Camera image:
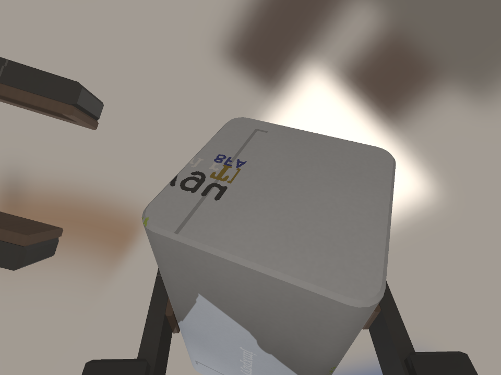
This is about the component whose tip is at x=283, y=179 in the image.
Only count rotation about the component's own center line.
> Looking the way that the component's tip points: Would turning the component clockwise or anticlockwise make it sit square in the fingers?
Clockwise

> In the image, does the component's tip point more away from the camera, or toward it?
Toward

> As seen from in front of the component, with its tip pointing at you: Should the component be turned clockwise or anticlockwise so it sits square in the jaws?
Anticlockwise
